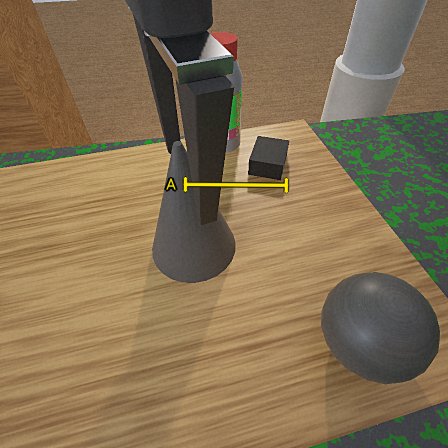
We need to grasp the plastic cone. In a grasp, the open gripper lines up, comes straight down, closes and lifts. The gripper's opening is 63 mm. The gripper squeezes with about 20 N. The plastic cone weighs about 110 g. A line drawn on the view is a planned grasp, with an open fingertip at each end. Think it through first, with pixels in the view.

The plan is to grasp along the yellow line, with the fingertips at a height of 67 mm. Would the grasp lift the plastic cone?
Open fingertips: (185, 184) and (286, 185)
Way in: a finger hits the plastic cone at (177, 147).
Answer: No
